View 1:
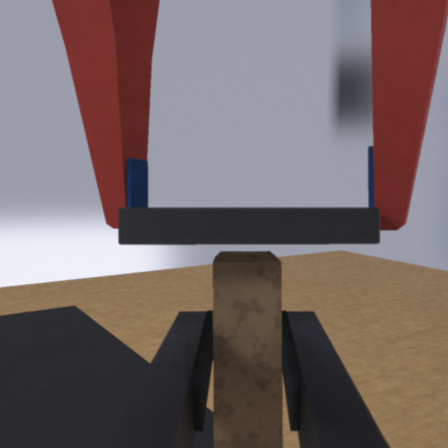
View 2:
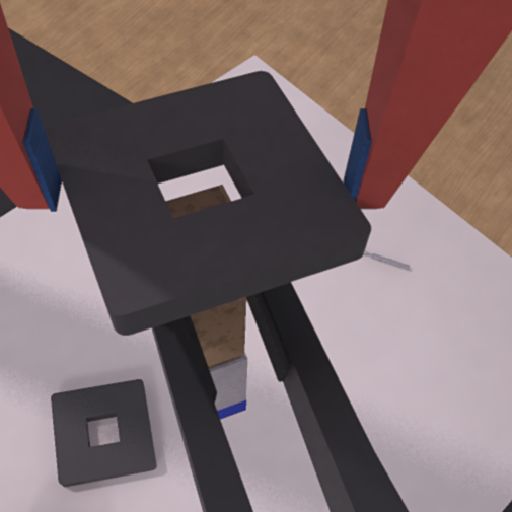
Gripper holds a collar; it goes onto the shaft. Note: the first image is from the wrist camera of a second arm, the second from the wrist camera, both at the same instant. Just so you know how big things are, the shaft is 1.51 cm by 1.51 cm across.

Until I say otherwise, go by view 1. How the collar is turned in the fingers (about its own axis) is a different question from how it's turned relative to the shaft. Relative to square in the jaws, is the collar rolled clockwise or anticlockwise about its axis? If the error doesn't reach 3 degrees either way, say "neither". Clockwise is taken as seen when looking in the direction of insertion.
anticlockwise
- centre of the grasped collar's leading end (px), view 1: (246,239)
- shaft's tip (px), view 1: (246,252)
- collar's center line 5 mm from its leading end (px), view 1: (246,218)
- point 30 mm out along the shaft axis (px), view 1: (245,124)
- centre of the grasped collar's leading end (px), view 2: (201,202)
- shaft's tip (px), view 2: (201,213)
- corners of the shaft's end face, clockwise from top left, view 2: (165,201), (218,185), (239,225), (184,242)
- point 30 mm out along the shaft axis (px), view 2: (192,83)
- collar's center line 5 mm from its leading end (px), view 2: (200,184)
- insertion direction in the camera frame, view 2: [0.00, 0.47, 0.89]
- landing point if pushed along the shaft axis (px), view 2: (202,213)
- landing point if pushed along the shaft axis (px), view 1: (246,252)
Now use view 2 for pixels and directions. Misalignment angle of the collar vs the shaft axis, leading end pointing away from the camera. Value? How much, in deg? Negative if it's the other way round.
0
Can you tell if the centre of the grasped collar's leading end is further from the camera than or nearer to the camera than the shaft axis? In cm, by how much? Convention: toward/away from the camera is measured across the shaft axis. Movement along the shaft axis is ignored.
0.01 cm further
